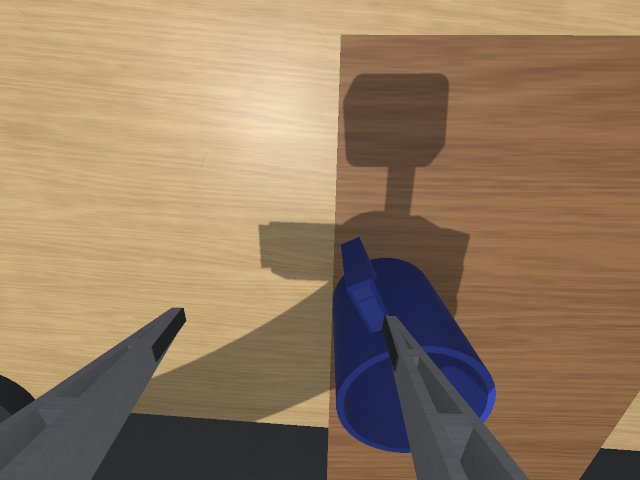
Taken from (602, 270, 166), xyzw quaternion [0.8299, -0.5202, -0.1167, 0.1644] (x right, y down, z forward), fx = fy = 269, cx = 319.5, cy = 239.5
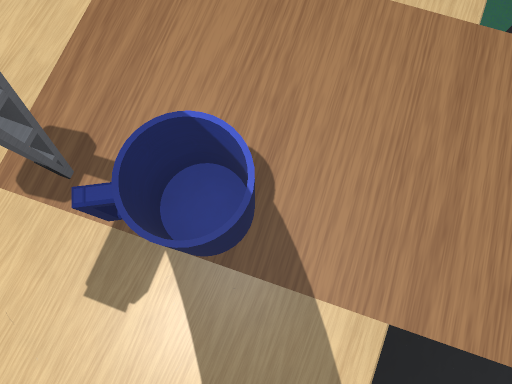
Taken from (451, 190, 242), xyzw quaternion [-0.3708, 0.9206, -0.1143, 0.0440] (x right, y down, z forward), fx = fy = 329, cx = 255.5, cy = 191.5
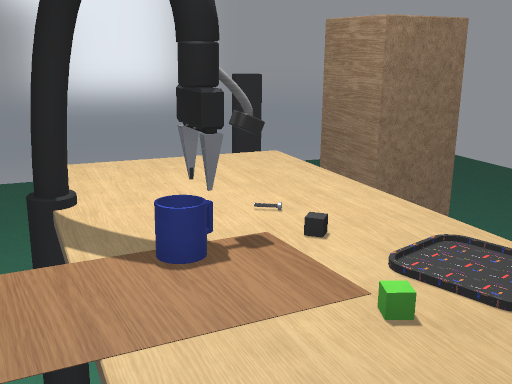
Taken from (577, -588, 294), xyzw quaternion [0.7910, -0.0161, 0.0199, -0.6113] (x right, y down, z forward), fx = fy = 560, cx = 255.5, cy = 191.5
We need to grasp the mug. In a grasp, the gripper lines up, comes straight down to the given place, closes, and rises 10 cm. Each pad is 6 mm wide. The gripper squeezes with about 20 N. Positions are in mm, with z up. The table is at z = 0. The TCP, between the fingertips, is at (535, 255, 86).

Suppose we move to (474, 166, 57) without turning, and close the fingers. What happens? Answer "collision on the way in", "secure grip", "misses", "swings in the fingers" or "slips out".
slips out

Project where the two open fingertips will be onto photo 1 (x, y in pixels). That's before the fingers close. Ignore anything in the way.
(326, 409) and (448, 414)

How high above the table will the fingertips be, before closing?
57 mm
